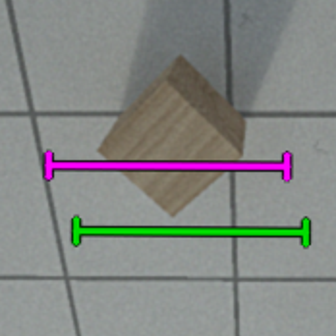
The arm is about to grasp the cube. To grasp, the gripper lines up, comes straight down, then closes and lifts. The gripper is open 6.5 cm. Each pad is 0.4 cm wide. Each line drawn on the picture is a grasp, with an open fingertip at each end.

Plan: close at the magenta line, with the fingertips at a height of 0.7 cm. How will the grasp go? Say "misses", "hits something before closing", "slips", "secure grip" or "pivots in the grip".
slips
